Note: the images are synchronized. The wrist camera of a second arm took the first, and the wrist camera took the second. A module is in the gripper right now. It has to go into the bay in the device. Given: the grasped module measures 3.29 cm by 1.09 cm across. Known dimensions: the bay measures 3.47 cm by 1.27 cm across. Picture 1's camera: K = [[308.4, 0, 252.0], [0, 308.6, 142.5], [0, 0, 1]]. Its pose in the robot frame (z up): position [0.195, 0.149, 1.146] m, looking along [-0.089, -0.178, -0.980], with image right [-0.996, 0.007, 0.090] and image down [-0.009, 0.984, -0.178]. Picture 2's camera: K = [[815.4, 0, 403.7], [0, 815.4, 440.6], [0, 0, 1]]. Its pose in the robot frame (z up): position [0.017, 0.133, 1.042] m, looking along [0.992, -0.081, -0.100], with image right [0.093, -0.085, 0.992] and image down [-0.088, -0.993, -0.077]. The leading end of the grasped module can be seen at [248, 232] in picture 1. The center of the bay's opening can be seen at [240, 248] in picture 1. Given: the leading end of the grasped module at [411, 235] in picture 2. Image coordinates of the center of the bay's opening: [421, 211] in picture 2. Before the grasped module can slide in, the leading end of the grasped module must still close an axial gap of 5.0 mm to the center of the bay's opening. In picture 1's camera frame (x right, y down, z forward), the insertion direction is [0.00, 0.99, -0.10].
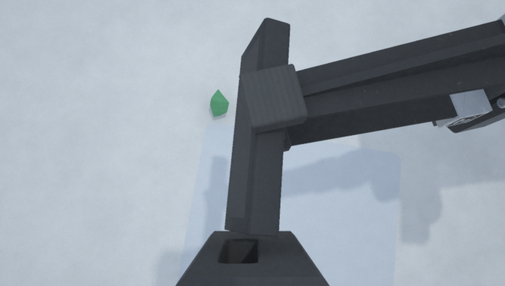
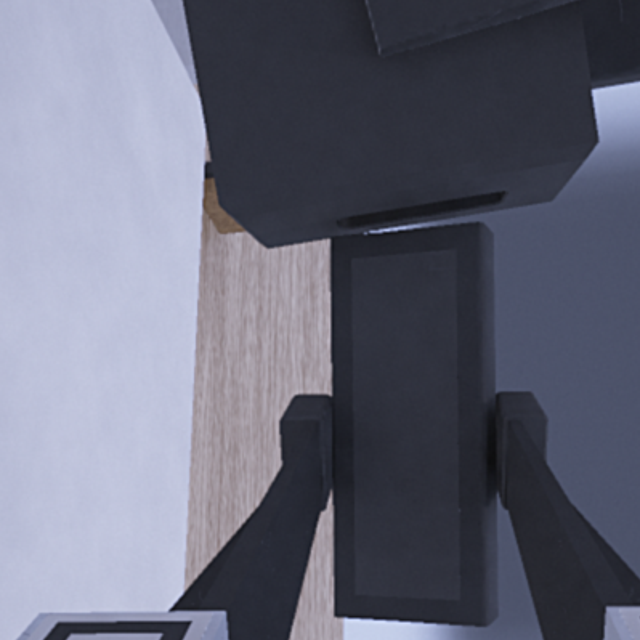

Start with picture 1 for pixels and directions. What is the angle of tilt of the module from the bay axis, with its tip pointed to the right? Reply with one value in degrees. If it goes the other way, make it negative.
-4.7

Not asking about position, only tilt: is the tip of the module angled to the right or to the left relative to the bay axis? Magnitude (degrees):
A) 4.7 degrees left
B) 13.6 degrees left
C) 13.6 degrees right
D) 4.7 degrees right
A

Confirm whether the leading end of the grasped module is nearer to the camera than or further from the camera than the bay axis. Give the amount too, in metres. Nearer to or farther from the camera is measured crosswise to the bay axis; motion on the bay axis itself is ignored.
0.0031 m further

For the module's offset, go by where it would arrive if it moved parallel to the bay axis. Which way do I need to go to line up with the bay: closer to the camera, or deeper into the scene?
Closer to the camera.

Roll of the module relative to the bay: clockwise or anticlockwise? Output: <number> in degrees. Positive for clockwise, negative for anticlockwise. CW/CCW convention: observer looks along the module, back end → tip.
-18.4

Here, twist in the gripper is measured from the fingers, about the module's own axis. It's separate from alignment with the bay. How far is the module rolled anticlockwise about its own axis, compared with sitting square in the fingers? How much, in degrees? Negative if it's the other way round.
18.4

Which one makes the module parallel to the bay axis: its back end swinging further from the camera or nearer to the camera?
Nearer

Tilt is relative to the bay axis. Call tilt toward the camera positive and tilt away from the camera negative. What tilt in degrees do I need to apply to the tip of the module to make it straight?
-8.5°
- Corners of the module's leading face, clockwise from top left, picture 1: [223, 229], [248, 231], [280, 236], [248, 234]
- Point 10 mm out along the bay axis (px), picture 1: [240, 220]
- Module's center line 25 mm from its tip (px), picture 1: [253, 165]
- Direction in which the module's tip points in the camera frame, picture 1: [-0.08, 0.97, -0.25]
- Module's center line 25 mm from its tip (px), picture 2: [412, 357]
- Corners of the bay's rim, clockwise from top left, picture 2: [337, 219], [508, 190], [500, 204], [342, 230]
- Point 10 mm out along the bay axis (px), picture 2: [429, 259]
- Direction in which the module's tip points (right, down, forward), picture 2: [-0.01, -1.00, 0.00]
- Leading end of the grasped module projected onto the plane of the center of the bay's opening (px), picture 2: [407, 211]
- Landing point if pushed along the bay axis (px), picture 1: [248, 246]

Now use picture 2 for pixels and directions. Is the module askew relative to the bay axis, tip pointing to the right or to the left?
Right

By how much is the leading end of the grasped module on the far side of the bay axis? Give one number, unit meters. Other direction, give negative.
-0.0029

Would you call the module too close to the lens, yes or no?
Yes
